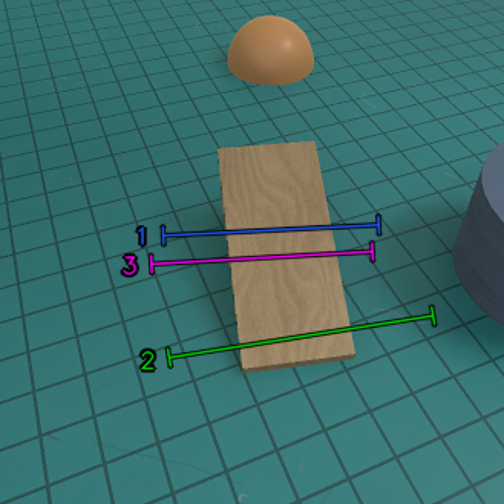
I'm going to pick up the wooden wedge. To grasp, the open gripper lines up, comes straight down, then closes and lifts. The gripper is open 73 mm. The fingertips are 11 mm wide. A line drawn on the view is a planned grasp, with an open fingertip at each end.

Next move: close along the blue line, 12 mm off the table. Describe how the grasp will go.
It's held firmly, and lifts cleanly.
